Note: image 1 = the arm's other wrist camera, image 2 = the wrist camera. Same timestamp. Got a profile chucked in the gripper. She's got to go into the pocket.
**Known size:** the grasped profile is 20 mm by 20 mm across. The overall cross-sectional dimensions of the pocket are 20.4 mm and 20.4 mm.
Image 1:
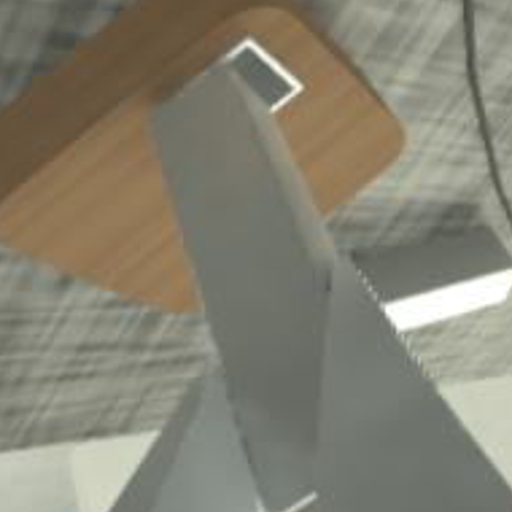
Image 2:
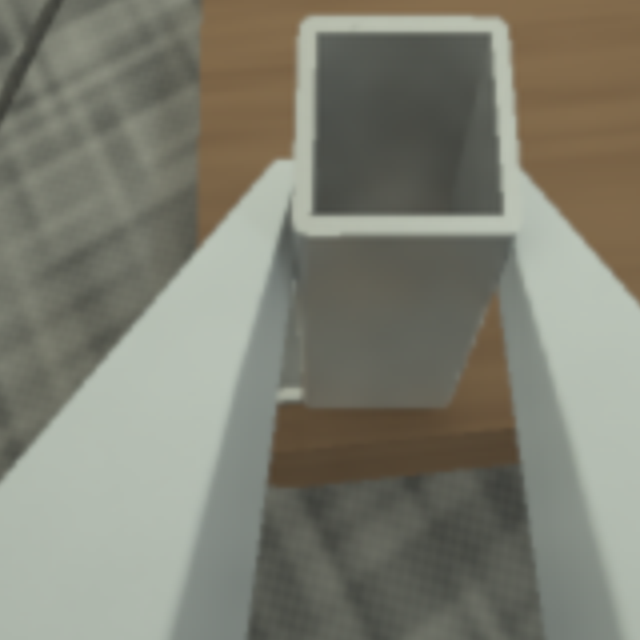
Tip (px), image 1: x=210, y=115
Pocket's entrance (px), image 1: x=235, y=98
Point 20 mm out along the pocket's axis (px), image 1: x=272, y=168
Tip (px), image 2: x=377, y=325
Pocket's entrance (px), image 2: x=339, y=302
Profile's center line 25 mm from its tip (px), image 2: x=384, y=273
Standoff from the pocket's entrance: 3 mm
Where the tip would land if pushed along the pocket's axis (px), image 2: x=377, y=332
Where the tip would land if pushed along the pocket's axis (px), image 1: x=205, y=104
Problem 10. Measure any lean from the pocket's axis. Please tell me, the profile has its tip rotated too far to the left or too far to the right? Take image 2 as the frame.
Too far to the left.
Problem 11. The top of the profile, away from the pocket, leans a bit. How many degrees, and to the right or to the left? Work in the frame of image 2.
3° to the right
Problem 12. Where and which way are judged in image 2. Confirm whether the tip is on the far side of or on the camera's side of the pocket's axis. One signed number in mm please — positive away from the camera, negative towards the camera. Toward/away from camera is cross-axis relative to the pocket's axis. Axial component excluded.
-4
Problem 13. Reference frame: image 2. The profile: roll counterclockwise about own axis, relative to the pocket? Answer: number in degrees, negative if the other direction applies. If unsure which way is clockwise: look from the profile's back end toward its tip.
-4
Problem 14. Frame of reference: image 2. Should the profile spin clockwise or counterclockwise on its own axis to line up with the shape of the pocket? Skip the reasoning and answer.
Counterclockwise
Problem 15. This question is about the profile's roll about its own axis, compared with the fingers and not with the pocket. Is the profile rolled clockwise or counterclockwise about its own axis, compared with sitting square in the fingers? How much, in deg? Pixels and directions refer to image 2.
1° counterclockwise
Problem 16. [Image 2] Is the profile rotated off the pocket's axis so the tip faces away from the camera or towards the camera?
Away
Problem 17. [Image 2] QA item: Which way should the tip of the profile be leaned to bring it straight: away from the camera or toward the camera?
The tip should be leaned 4° toward the camera.
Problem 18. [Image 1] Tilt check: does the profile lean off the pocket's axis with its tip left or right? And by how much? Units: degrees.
4° right
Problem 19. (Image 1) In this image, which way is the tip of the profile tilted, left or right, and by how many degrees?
Right, 4 degrees
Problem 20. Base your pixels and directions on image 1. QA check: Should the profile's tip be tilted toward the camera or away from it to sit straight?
The tip should be tilted 3° toward the camera.
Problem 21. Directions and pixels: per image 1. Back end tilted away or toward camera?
toward
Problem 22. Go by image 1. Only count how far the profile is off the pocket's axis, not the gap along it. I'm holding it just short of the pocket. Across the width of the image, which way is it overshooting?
To the left.
